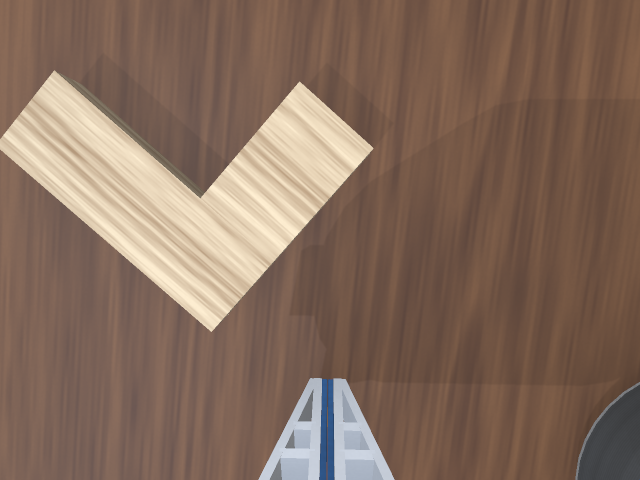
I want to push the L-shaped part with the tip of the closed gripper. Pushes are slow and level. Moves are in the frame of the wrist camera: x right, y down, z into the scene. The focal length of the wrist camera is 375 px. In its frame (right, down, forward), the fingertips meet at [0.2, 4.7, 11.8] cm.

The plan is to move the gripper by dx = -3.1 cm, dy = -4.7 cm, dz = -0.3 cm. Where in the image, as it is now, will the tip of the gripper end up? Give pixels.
[226, 240]

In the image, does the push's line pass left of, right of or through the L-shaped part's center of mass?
Through it

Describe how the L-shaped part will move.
It slides along with almost no turn.

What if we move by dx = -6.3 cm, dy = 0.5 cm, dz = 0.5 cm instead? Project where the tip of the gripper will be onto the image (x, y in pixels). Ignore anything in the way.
[133, 397]

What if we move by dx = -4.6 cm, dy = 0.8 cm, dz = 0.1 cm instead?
[180, 414]

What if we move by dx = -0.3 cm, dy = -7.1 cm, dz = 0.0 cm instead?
[319, 163]
